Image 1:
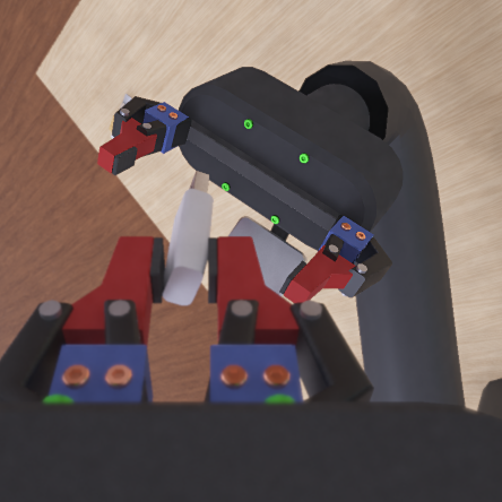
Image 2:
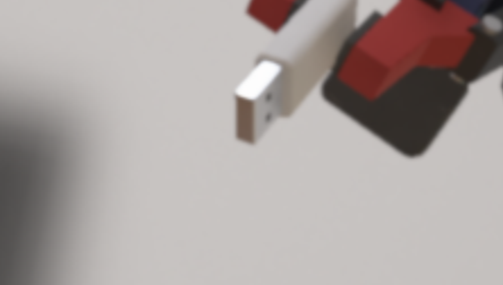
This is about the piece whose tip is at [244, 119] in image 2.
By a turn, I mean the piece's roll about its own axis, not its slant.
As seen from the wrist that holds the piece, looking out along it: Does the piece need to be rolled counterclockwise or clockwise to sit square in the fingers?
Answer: Counterclockwise
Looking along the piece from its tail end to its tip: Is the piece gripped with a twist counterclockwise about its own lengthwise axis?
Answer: No
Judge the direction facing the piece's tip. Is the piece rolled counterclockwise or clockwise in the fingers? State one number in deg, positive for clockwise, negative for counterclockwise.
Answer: -19.4
